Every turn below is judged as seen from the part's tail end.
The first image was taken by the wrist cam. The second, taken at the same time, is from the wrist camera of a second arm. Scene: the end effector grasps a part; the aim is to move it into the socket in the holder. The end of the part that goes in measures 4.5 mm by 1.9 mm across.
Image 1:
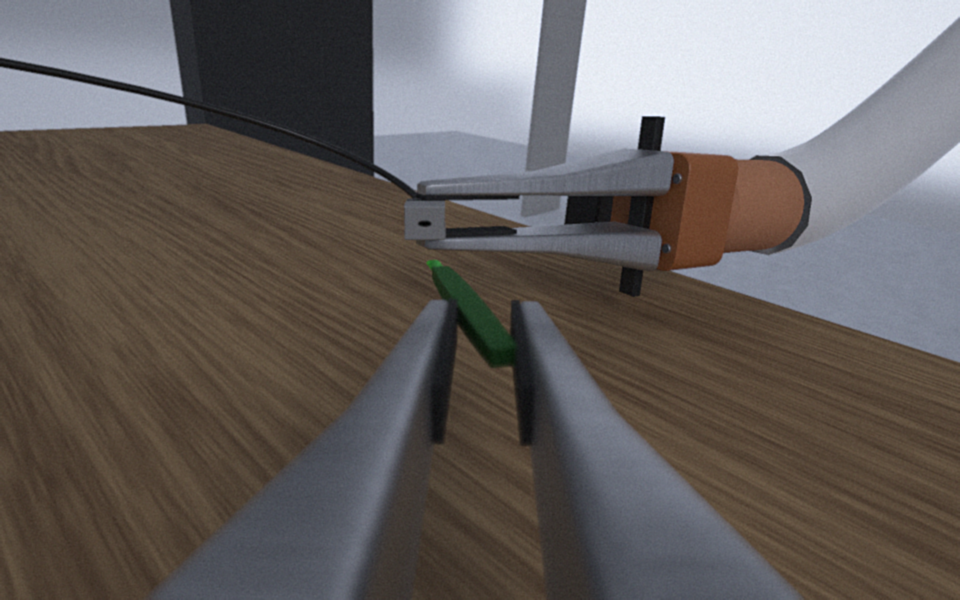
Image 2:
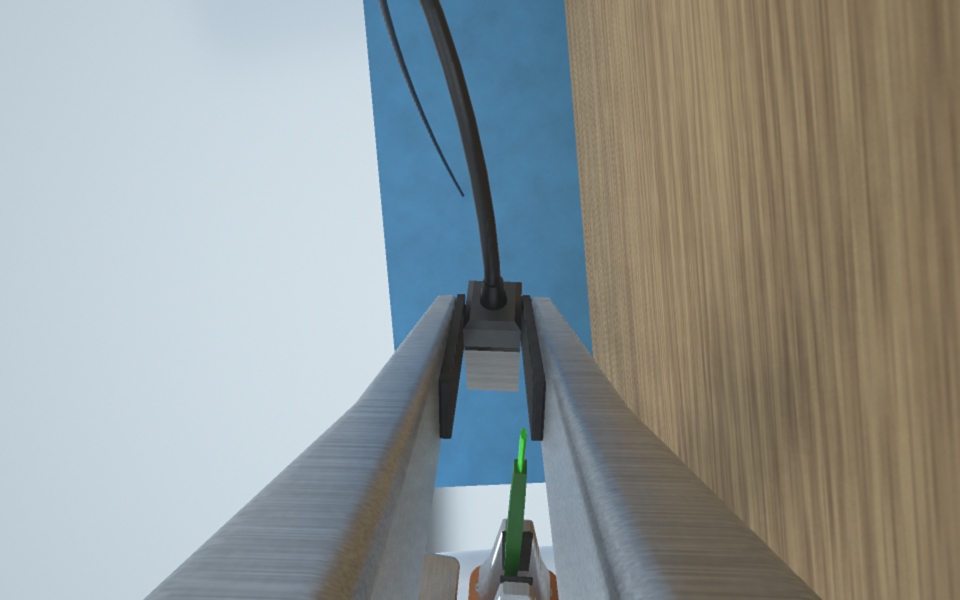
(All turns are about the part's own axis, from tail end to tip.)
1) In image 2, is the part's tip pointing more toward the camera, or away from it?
Toward
